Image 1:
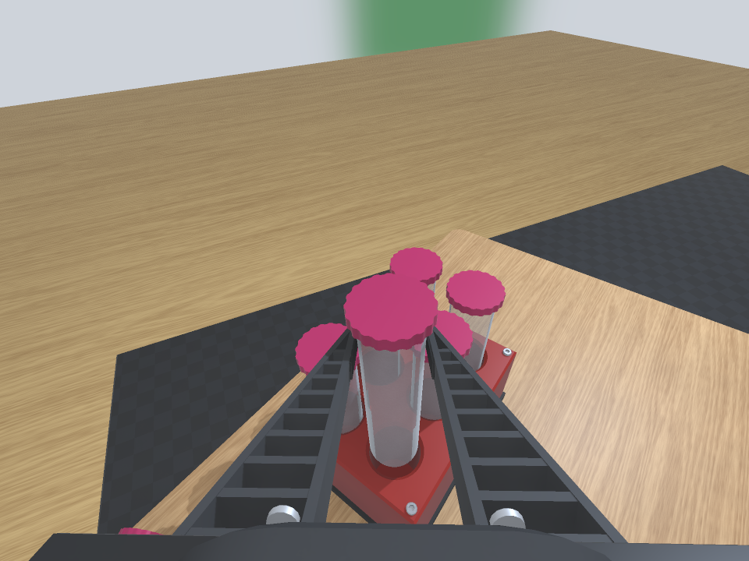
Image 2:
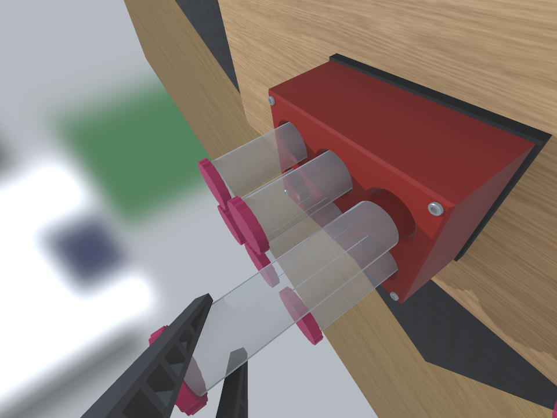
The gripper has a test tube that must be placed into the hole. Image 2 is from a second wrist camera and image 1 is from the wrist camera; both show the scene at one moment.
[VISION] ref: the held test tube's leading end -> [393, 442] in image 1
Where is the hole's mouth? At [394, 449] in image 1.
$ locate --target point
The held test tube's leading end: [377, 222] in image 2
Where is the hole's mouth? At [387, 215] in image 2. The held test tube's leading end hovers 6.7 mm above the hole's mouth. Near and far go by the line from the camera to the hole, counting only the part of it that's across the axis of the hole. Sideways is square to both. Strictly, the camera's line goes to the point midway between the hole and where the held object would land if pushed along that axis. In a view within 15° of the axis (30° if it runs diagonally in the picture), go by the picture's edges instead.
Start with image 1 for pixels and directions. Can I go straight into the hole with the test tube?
Yes. It's lined up and straight, so slide it straight in.
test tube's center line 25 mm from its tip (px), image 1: [393, 422]
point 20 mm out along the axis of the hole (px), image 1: [394, 433]
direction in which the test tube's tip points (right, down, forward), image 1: [0.04, 0.74, 0.67]
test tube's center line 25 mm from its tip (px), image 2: [342, 248]
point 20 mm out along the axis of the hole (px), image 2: [359, 235]
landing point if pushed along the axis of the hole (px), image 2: [386, 216]
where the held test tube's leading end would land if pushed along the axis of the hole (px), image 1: [393, 447]

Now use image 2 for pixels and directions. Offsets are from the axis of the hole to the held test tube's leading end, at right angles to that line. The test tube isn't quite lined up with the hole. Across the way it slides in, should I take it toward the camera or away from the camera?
toward

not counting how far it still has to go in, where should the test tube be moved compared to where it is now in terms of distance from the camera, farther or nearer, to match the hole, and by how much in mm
nearer, 1.0 mm
